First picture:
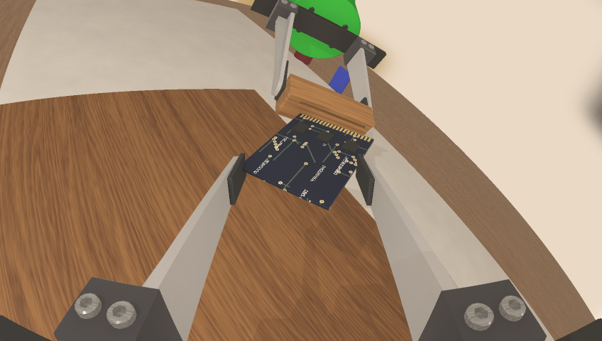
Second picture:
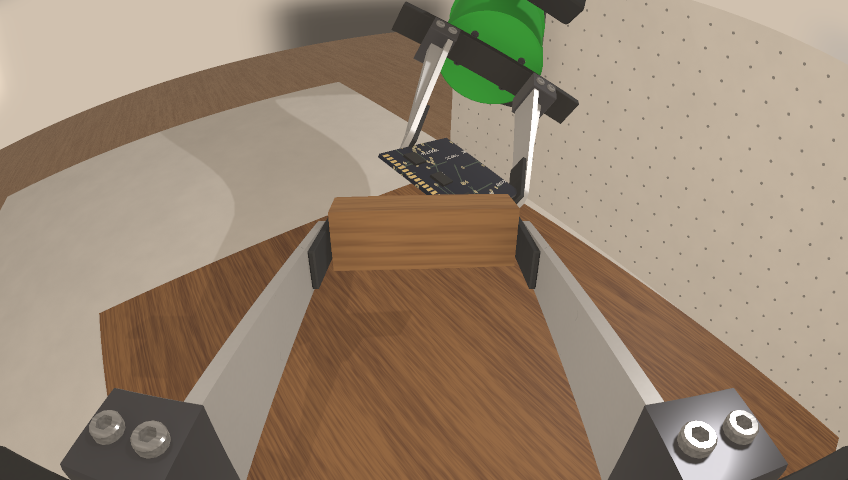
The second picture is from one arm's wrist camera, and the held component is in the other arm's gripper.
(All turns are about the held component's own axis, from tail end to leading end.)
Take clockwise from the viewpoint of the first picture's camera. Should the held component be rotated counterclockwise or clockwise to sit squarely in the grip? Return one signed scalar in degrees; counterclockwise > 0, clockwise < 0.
3
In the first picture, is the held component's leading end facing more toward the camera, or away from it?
away
